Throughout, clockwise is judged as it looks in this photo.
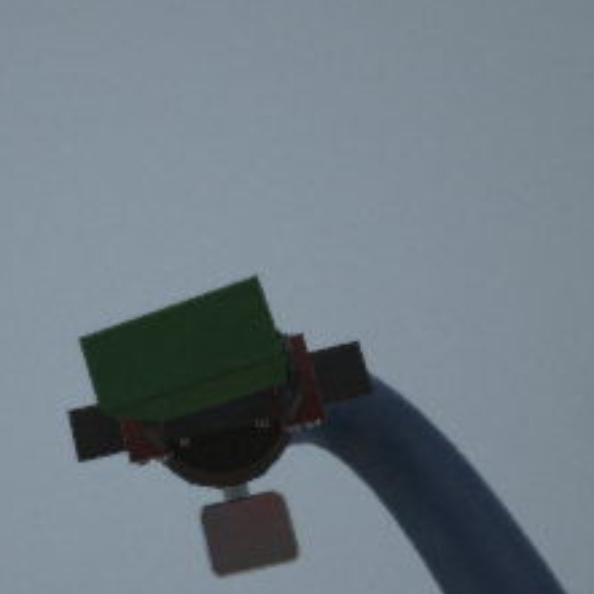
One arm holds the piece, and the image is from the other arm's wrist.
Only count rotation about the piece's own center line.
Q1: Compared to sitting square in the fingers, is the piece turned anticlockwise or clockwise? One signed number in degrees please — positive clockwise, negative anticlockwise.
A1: -4
